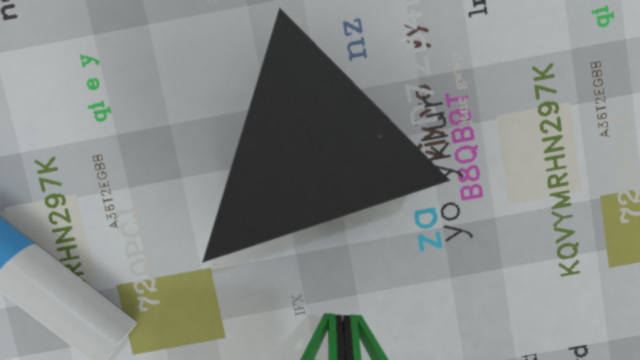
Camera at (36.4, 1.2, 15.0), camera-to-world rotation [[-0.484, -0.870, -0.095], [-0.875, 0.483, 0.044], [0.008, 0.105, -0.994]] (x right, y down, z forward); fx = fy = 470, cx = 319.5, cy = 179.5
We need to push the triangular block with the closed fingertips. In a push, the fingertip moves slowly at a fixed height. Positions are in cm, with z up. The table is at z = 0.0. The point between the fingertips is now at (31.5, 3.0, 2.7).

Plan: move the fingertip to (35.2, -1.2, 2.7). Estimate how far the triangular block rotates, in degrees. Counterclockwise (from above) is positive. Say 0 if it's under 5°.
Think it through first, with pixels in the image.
The push goes from (342, 320) to (415, 125).
In the image, it goes mostly up.
The center of mass is at (311, 149).
The push's line passes right of the center of mass.
Pushing up, right of the center of mass, turns it counterclockwise.
Answer: 31
